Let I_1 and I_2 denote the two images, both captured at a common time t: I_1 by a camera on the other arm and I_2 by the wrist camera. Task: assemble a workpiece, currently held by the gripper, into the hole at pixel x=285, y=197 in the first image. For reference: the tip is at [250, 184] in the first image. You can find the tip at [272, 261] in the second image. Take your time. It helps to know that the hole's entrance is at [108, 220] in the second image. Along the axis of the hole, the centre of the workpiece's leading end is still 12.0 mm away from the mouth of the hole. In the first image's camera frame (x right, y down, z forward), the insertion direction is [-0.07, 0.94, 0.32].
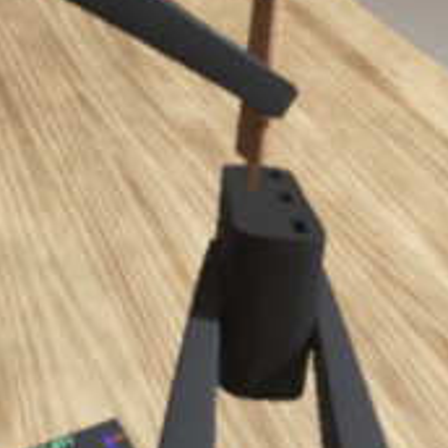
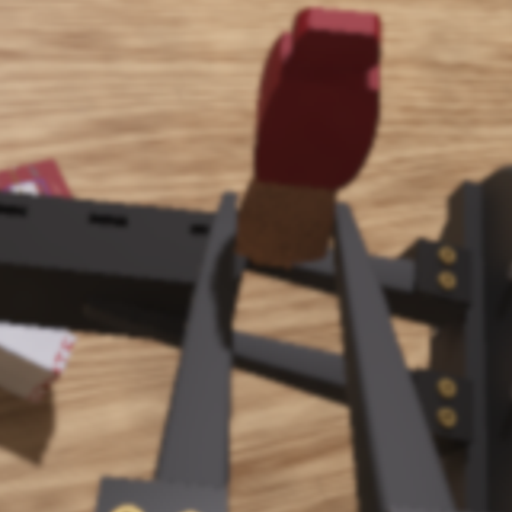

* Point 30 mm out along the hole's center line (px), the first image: [300, 75]
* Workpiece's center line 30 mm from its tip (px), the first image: [265, 24]
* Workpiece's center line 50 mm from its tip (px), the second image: [308, 136]
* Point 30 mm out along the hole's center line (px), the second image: [103, 151]
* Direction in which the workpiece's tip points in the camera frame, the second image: [-0.03, 0.46, 0.89]
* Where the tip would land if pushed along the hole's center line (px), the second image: [266, 284]
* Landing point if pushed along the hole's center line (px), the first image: [244, 242]

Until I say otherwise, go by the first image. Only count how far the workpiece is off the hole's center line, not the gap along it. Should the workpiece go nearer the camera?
No

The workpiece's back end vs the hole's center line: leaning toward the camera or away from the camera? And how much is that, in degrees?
Toward, 0.8°

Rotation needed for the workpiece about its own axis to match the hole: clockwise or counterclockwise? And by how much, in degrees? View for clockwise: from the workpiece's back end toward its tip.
Clockwise, 0.5°

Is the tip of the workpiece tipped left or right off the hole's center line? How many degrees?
Right, 0.6°

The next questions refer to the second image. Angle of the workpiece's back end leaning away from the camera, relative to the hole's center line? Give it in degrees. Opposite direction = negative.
-0.7
